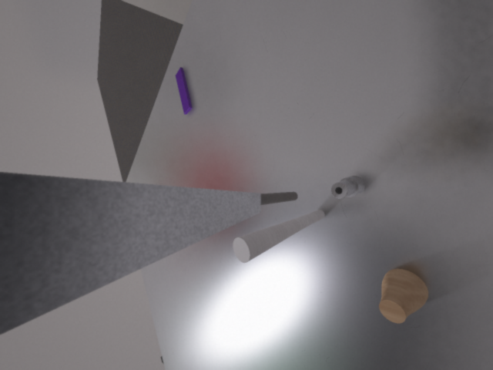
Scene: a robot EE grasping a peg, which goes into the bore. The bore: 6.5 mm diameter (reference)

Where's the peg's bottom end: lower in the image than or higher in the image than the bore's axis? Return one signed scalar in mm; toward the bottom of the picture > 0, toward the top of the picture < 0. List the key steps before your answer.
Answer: Tip at [293, 196], bore at [338, 190]
Gap along the axis ≈ 64.7 mm
Pushed straight in, it lands at [337, 183]
Its miss has a component of 7.4 px toward the top of the picture
Scale that way ≈ 1.16 px/mm
Offset = 7.4 / 1.16 = 6.4 mm
Final answer: -6.4
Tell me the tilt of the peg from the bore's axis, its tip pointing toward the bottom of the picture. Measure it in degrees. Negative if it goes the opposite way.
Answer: 4
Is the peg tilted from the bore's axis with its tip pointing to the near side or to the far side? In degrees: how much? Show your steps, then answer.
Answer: Tip at [293, 196]
30 mm back along its center line: [270, 198]
If it were straight, that would be at [262, 205]
The difference has a component of 8.7 px to the near side
At about 1.26 px/mm, that's 8.7 / 1.26 = 6.9 mm
Its tail end leans asin(6.9 / 30) = 13° that way, so its tip points to the far side
Final answer: Far side, 13 degrees
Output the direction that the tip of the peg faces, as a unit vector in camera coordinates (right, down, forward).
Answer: [0.61, 0.00, 0.80]
